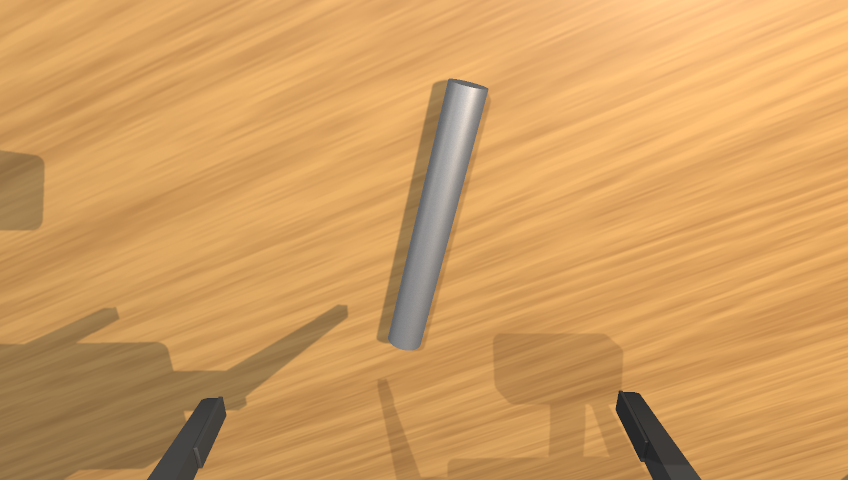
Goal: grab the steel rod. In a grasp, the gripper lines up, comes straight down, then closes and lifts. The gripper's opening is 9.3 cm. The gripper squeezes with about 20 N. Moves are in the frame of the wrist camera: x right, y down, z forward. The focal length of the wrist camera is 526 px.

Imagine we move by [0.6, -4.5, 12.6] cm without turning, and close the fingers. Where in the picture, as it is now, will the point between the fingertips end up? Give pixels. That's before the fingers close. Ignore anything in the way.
[434, 227]

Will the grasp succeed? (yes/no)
yes

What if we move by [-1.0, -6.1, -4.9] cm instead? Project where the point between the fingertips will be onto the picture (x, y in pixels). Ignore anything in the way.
[348, 85]

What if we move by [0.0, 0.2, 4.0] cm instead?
[422, 369]

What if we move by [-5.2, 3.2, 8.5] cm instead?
[291, 417]

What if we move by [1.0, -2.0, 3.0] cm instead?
[457, 301]

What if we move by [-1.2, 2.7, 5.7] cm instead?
[386, 429]

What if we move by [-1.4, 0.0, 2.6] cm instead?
[372, 374]

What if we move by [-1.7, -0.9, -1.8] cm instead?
[335, 383]
